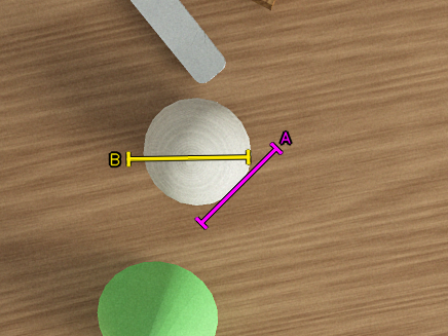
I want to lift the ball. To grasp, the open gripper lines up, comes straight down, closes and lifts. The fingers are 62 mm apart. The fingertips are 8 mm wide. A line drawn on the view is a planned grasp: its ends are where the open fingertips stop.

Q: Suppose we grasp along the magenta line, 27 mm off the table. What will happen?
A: A finger catches its edge, and pushes it aside.
